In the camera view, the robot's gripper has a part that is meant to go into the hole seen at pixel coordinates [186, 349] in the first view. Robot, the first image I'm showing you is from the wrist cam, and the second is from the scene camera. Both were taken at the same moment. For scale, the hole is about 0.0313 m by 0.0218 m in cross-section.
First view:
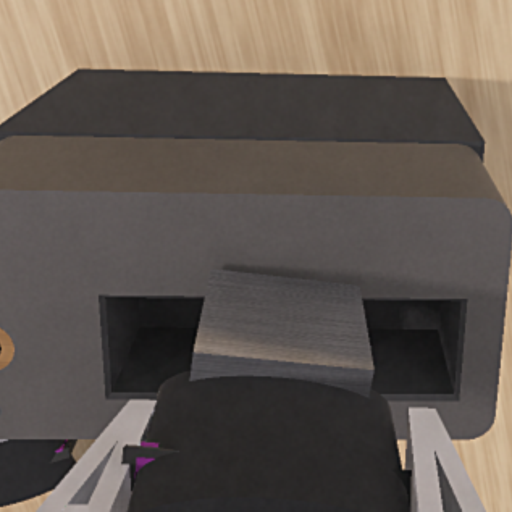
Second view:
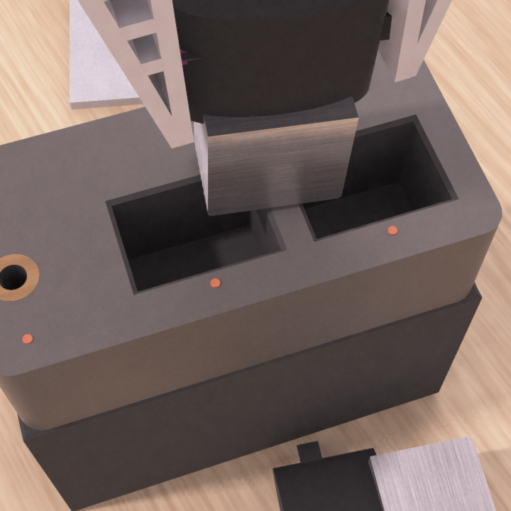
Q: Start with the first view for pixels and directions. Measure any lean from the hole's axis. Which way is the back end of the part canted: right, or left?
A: It's canted right.

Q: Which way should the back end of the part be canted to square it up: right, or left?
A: It should be canted left.

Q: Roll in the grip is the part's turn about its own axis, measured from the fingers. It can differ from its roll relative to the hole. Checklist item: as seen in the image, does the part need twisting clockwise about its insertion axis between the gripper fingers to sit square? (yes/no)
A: No

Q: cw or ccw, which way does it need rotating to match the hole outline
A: ccw

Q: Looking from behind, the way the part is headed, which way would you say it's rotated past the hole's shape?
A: Clockwise.

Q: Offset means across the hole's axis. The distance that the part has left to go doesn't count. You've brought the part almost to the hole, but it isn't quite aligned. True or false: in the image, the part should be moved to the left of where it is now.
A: True

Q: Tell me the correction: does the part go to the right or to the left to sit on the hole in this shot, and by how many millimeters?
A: To the left, 16.7 millimeters

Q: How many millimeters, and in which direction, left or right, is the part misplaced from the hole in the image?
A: 16.7 mm, right

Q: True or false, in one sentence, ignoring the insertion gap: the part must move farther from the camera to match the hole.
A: True, it must move farther from the camera.

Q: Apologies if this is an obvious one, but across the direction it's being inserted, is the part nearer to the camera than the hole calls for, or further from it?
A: nearer
